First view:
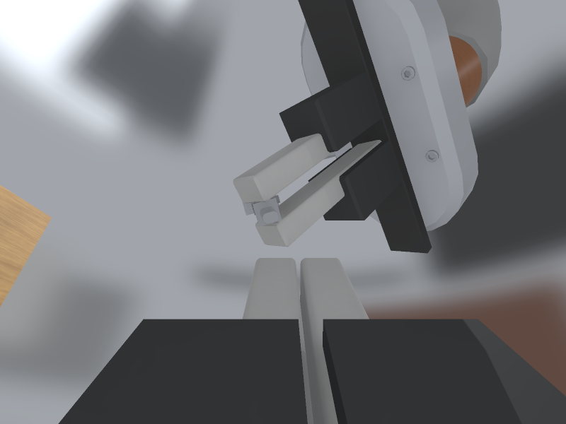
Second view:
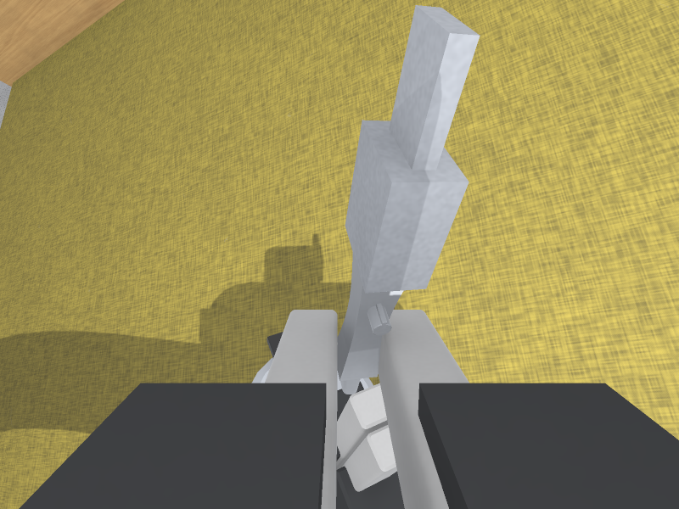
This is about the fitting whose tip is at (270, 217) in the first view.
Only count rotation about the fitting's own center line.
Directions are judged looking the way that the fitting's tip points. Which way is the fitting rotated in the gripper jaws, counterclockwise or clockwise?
counterclockwise
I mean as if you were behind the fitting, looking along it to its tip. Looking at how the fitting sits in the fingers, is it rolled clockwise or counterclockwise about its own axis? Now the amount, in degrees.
10.5° counterclockwise
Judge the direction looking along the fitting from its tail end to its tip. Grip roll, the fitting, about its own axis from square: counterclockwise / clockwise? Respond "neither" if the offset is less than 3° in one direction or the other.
counterclockwise
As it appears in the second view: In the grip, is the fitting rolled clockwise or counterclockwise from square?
counterclockwise
